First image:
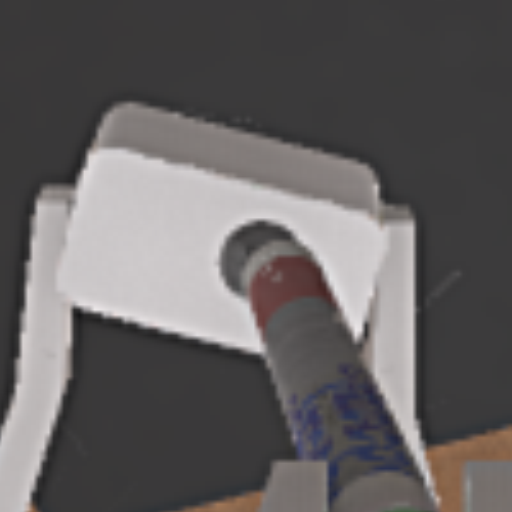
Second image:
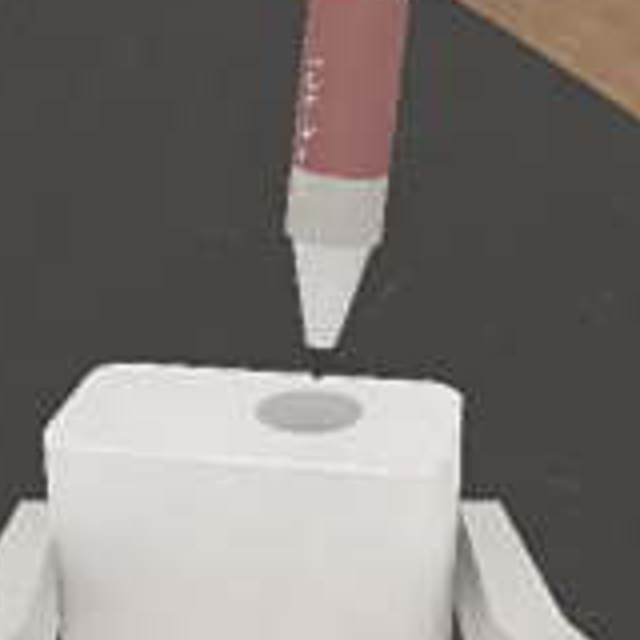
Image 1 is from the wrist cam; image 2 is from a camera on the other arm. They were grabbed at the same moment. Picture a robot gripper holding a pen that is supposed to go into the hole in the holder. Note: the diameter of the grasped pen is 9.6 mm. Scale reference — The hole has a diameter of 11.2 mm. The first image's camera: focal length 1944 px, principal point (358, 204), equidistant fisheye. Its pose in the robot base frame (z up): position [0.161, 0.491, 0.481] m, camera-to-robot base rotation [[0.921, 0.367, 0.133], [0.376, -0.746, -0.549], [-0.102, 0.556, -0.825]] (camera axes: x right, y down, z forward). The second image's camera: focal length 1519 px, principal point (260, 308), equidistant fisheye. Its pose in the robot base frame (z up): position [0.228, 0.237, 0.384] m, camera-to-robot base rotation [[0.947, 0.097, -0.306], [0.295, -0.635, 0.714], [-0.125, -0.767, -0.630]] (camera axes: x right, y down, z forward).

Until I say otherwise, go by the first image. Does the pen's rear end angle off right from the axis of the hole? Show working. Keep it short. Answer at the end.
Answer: Leading end at (269, 246)
50 mm back along its center line: (318, 367)
If it were straight, that would be at (265, 380)
The difference has a component of 52.6 px right
At about 9.63 px/mm, that's 52.6 / 9.63 = 5.5 mm
Its rear end leans asin(5.5 / 50) = 6° that way, so its leading end points left
=> Yes
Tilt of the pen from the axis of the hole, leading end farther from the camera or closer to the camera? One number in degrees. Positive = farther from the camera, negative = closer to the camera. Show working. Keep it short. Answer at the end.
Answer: Leading end at (269, 246)
50 mm back along its center line: (318, 367)
If it were straight, that would be at (265, 380)
The difference has a component of 13.8 px closer to the camera
At about 9.04 px/mm, that's 13.8 / 9.04 = 1.5 mm
Its rear end leans asin(1.5 / 50) = 2° that way, so its leading end points farther from the camera
=> 2
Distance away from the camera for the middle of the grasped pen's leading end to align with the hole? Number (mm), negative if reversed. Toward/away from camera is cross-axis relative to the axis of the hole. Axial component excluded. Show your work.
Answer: The first image: leading end at (269, 246), hole at (261, 262)
The second image: leading end at (316, 378), hole at (309, 411)
Let g be the gap along the axis, d the offset away from the first image's camera, and s the offset to the right in the first image
s ≈ 0.9 mm
In the first image it looks -2.1 mm out along the axis: 0.29 g + 0.96 d - 0.01 s = -2.1
In the second image it looks 3.4 mm out along the axis: 0.92 g - 0.4 d + 0.02 s = 3.4
Solving: g = 2.4 mm, d = -2.9 mm
=> 2.9
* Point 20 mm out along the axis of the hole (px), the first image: (259, 309)
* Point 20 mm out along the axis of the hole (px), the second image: (308, 223)
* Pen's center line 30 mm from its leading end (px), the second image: (348, 91)
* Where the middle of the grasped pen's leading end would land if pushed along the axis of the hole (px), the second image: (316, 399)
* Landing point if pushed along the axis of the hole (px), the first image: (269, 241)
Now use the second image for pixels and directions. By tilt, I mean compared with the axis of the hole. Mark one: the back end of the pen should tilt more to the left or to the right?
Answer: left
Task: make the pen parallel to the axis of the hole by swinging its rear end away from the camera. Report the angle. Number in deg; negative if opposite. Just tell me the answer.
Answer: -2
